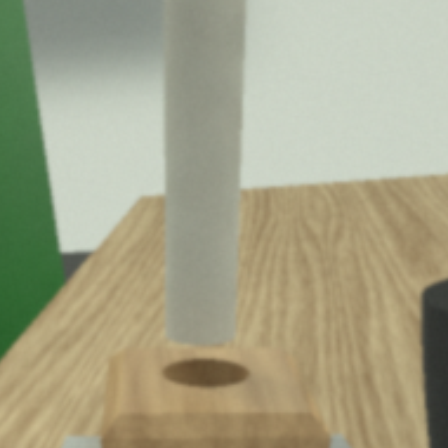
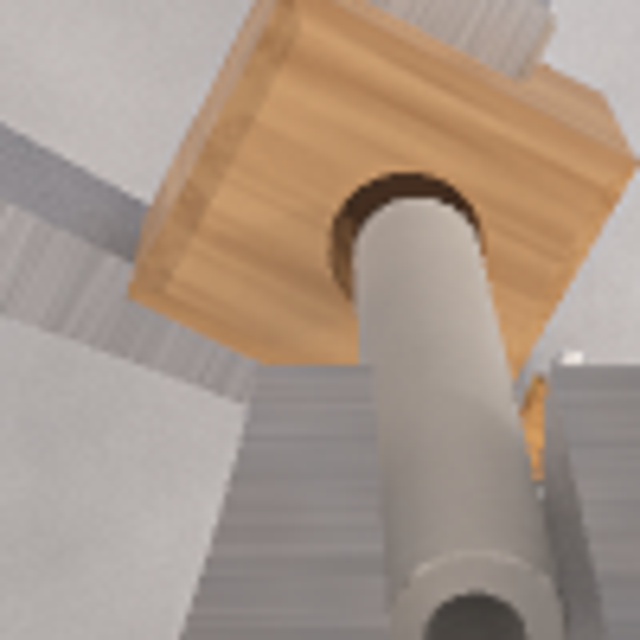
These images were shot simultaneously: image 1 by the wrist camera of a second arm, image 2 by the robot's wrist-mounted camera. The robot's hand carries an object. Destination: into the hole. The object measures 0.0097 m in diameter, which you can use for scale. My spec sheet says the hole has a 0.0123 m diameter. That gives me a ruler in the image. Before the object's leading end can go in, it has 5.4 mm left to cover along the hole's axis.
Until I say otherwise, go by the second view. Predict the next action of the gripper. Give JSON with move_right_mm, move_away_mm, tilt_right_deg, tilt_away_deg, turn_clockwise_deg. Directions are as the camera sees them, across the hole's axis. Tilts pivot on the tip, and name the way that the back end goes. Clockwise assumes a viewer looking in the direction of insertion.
{"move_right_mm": -0.7, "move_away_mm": 0.5, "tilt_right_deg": 0, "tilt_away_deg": 0, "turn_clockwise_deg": 0}
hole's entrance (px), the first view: (205, 372)
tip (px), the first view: (200, 334)
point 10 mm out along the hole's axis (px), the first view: (207, 302)
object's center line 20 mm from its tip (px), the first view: (202, 183)
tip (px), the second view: (416, 259)
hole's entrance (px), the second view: (406, 248)
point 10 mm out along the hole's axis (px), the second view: (411, 285)
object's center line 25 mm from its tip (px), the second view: (432, 364)
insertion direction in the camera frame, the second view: [-0.02, -0.35, 0.94]
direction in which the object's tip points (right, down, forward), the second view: [-0.02, -0.35, 0.94]
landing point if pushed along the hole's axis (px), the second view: (413, 240)
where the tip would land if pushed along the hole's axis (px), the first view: (199, 371)
